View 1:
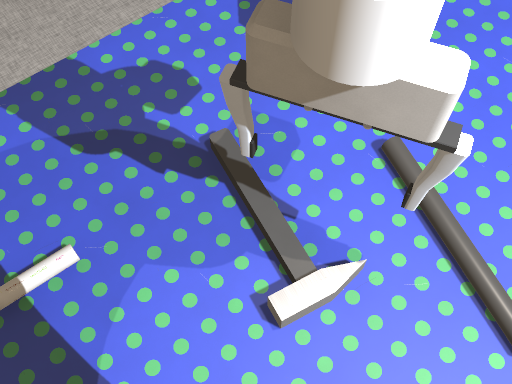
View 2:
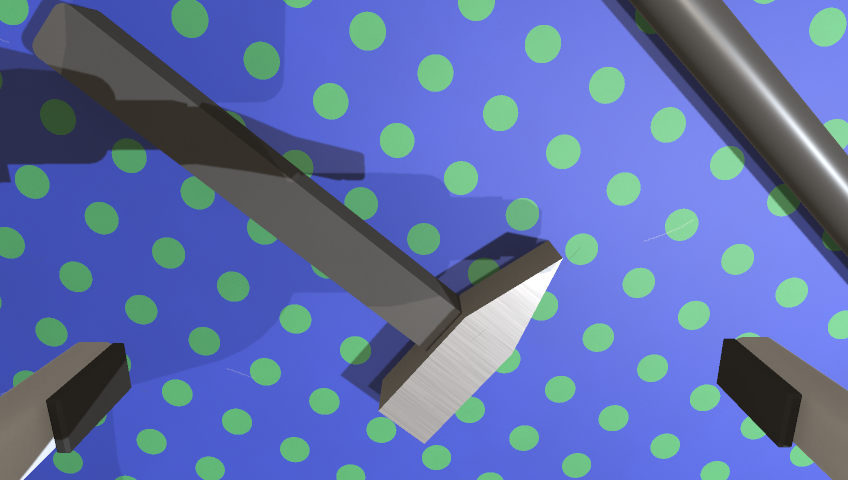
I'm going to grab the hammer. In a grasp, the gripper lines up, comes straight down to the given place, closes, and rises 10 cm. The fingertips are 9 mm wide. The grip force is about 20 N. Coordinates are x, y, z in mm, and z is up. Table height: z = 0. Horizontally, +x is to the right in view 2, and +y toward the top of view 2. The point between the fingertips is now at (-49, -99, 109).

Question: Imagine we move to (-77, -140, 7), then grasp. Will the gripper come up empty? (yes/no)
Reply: yes

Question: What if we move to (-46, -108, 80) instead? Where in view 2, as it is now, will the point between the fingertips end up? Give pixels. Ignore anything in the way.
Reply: (436, 338)

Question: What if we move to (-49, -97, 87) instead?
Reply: (423, 305)

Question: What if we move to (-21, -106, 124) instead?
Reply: (602, 447)

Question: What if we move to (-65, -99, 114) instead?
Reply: (334, 379)

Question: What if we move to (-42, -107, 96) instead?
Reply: (461, 366)

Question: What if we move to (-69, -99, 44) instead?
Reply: (355, 253)

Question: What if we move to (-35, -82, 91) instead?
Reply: (493, 246)

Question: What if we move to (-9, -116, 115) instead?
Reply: (653, 465)
